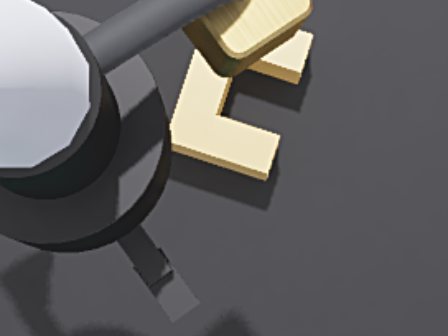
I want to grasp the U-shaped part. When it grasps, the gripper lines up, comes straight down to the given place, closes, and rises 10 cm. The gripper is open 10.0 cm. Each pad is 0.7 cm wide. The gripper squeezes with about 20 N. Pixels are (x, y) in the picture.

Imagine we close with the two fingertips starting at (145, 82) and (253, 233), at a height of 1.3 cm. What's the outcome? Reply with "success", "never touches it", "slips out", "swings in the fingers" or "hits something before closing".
slips out
